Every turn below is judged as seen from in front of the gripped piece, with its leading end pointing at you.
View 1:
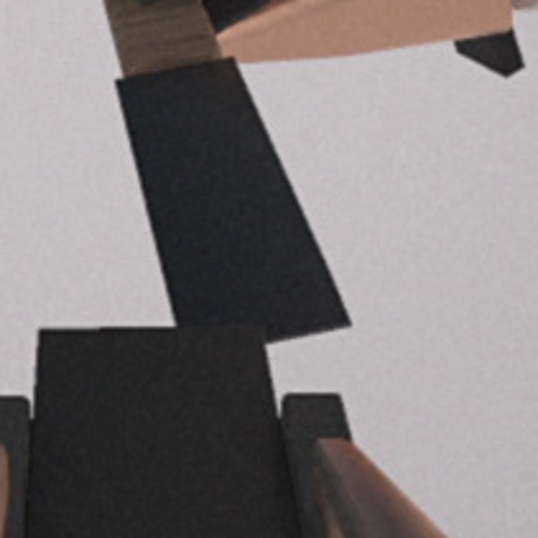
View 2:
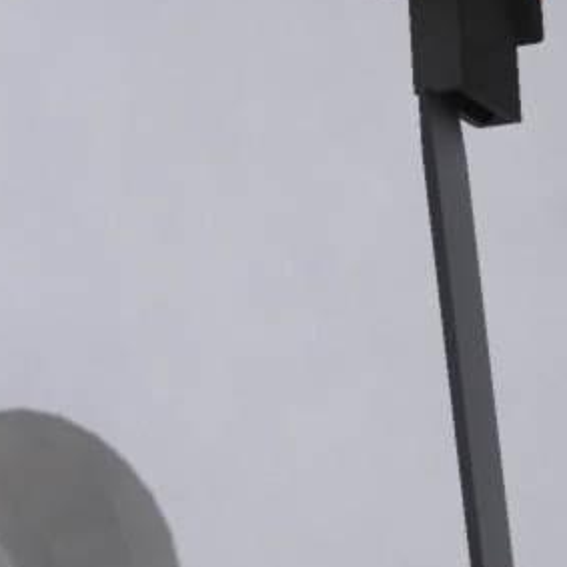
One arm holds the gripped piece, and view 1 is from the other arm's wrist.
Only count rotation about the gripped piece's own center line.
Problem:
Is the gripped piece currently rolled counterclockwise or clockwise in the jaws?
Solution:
Clockwise
